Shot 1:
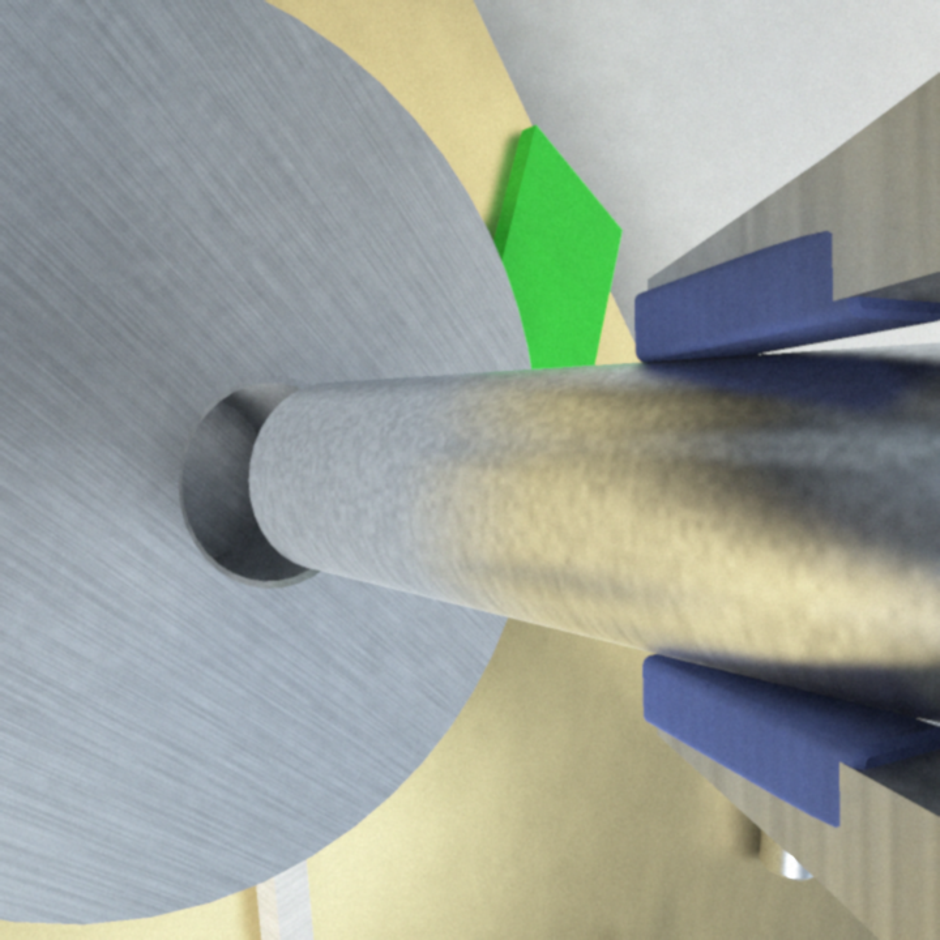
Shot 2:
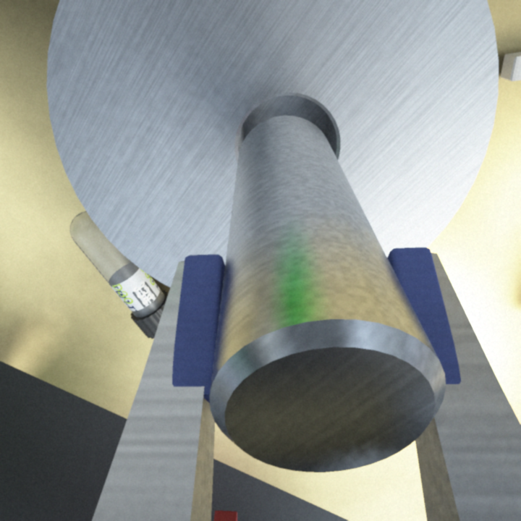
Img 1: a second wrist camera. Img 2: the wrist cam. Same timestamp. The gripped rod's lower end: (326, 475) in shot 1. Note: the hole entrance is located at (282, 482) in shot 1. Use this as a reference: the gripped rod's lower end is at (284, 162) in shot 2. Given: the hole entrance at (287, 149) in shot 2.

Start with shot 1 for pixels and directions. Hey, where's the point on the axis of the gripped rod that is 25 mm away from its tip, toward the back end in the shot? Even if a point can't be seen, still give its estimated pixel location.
(438, 485)
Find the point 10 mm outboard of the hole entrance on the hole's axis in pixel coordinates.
(317, 483)
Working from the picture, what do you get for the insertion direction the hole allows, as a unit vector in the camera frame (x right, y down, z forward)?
[-0.74, -0.01, 0.67]
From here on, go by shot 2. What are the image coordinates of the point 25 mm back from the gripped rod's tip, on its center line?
(290, 195)
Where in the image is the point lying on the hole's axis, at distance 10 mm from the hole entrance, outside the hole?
(288, 159)
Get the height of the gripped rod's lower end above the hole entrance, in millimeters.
12
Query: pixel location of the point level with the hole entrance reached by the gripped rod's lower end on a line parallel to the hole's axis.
(283, 149)
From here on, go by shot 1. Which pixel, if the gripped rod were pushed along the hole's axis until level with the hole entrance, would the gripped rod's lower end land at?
(282, 474)
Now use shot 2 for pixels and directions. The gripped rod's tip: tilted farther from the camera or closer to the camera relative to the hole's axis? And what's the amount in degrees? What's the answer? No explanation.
1 degree closer
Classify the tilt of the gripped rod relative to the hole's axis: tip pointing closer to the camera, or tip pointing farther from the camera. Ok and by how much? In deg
1 degree closer
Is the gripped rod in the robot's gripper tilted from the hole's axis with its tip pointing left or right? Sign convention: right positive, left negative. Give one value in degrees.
-2
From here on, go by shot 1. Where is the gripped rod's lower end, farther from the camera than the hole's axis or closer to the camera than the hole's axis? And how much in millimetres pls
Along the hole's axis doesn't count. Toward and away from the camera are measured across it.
0 mm
